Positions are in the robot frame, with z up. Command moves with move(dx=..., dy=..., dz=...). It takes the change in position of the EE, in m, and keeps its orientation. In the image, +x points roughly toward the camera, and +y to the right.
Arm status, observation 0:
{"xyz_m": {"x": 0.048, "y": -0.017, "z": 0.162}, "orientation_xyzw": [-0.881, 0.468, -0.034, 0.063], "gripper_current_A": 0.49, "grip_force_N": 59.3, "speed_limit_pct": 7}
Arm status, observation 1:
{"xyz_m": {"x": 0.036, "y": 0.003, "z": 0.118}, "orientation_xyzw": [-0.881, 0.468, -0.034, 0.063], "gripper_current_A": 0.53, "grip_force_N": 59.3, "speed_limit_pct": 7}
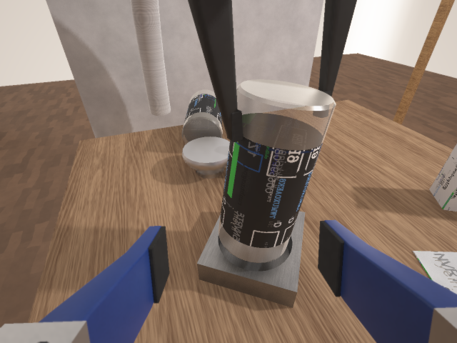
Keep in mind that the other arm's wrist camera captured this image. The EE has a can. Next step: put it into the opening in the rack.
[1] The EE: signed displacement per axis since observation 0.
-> {"x": -0.012, "y": 0.020, "z": -0.044}
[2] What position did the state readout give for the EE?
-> {"x": 0.036, "y": 0.003, "z": 0.118}
